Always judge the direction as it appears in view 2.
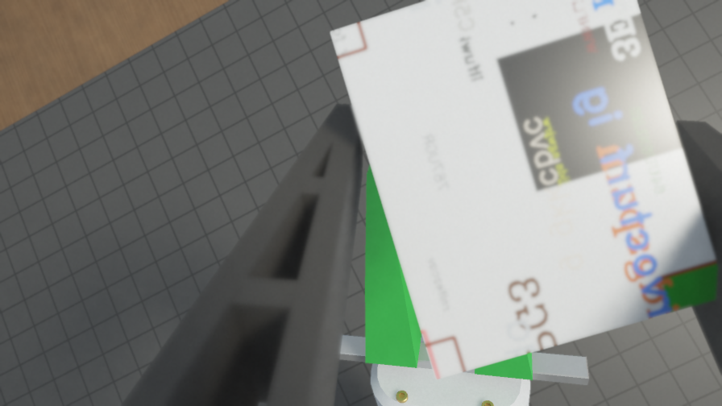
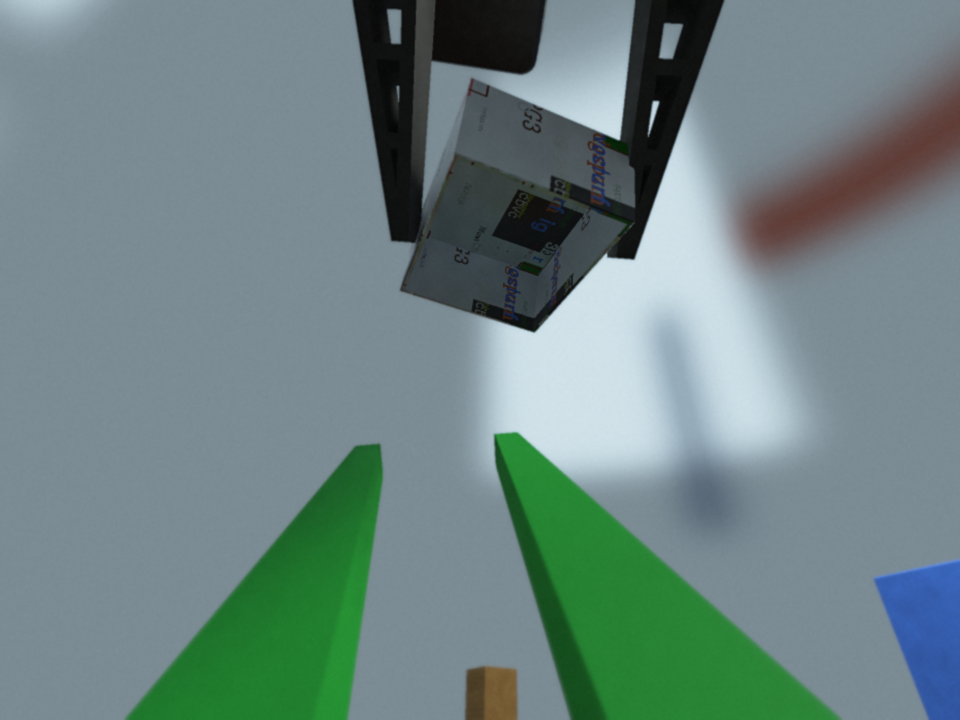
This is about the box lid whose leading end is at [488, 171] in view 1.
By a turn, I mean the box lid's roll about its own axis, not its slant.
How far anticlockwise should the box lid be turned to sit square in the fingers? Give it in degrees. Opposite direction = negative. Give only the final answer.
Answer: 20.4

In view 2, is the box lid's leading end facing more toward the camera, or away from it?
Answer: Toward
